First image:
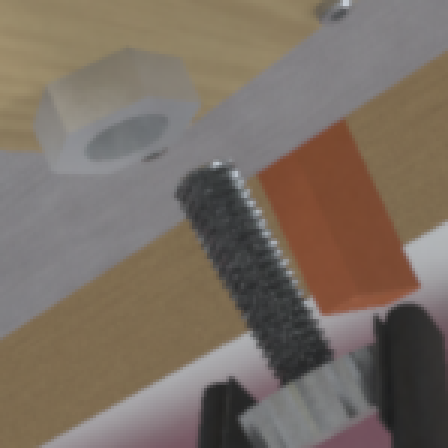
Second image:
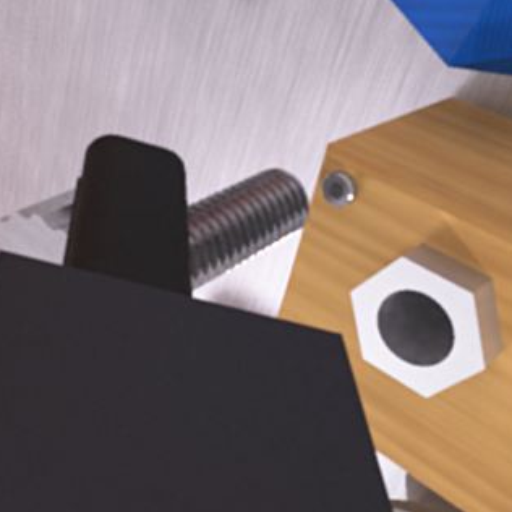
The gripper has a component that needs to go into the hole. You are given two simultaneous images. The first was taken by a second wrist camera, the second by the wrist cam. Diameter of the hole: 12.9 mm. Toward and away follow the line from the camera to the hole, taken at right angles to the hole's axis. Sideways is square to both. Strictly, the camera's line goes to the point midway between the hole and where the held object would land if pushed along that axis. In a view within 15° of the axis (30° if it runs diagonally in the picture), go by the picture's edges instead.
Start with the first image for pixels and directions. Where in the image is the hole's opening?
(127, 138)
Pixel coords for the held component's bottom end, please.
(203, 177)
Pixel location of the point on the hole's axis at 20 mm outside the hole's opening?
(186, 266)
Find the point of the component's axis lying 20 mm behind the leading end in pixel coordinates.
(258, 279)
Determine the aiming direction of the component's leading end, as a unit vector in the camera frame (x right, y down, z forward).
[-0.48, -0.88, 0.05]
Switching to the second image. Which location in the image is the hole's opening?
(414, 328)
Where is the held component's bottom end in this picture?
(282, 200)
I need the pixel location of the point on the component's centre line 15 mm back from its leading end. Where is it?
(223, 230)
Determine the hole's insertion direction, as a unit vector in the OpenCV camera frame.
[0.67, -0.30, 0.68]
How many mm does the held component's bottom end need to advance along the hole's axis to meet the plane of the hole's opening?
1 mm
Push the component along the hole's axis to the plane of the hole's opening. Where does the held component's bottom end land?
(283, 199)
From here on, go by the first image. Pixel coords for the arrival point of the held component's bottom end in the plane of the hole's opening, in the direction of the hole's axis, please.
(201, 174)
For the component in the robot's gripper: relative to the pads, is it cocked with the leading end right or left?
left
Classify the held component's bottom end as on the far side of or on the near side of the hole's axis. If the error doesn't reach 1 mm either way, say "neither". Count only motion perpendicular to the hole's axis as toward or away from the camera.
far side
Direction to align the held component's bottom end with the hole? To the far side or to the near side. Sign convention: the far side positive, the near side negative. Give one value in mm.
-28
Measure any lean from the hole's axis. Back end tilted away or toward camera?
toward
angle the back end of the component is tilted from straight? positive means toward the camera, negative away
+2°
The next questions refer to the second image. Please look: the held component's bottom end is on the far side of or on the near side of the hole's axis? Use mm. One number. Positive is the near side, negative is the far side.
-8
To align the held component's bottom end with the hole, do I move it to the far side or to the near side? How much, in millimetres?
8 mm to the near side
